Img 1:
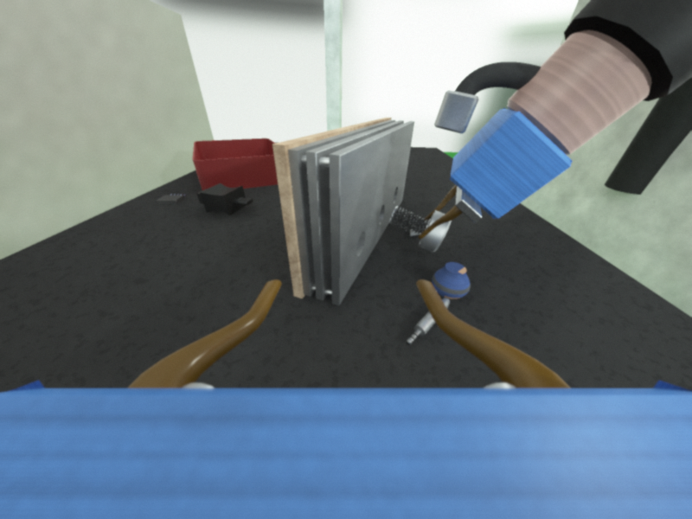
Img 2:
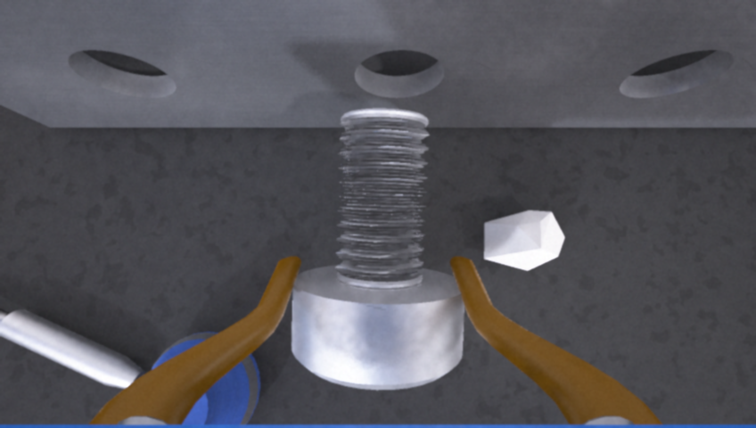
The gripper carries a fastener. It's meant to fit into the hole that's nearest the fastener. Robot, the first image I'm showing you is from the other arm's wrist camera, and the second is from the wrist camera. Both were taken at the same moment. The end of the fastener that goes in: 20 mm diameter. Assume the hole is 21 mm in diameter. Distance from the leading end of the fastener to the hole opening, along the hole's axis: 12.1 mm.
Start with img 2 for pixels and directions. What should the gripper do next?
Swing the fastener's rear end 2 degrees right and 12 degrees to the near side, pivoting on its tip. Move the fastener 3.4 mm right and 4.0 mm to the far side. Then slide it straight in.
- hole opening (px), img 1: (381, 214)
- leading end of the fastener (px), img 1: (392, 214)
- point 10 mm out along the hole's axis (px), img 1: (391, 216)
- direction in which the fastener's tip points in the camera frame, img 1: [-0.89, -0.42, 0.20]
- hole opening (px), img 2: (399, 76)
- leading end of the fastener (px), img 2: (384, 118)
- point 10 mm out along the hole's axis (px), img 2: (399, 116)
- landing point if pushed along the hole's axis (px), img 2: (384, 67)
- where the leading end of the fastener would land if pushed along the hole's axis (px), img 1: (381, 212)
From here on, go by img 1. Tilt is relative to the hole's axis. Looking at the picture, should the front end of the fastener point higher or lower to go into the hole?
lower
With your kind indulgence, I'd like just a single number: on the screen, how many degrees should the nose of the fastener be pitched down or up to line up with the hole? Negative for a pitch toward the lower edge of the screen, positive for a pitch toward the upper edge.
-12°
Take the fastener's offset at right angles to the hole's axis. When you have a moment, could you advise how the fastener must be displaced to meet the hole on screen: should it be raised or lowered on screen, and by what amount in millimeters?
Lowered, 2.0 mm
